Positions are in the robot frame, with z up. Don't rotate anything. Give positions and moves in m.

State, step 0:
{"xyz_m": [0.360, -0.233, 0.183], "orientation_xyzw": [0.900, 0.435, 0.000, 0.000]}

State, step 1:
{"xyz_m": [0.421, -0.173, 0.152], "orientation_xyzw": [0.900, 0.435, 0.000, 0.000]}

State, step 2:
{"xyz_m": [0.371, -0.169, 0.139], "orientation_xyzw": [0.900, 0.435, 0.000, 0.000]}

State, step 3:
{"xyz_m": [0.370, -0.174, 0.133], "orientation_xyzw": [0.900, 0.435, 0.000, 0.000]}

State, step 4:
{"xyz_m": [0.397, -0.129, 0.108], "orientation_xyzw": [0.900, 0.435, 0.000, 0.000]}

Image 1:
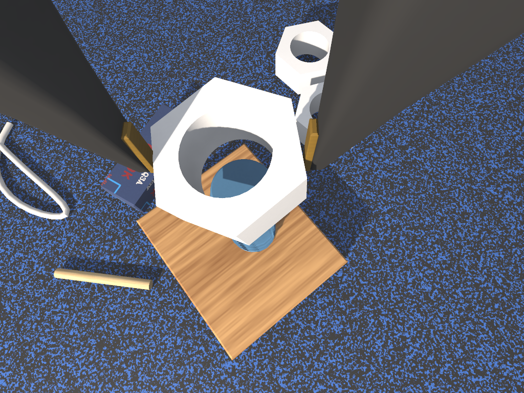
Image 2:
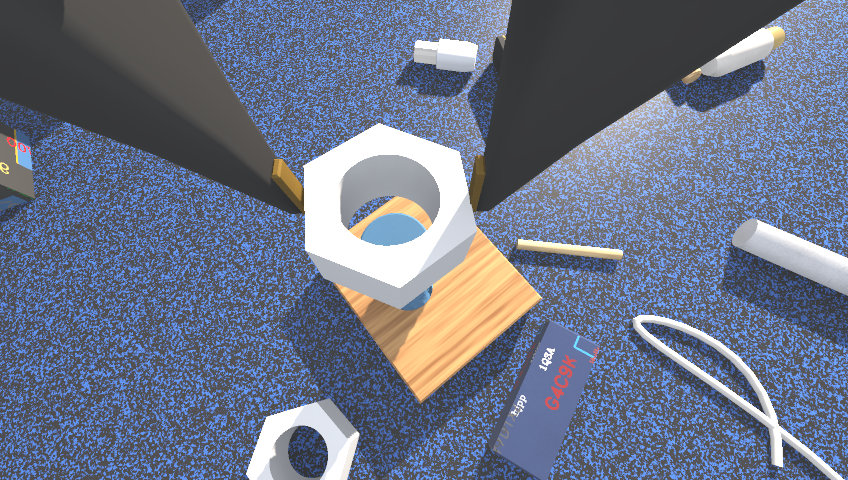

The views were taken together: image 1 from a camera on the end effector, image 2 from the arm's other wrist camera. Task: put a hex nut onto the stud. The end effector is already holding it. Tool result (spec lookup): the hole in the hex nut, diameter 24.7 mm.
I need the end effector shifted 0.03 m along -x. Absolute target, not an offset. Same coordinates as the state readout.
[0.367, -0.129, 0.108]
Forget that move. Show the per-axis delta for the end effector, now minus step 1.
[-0.024, 0.044, -0.044]
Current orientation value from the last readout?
[0.900, 0.435, 0.000, 0.000]
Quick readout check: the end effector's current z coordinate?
0.108
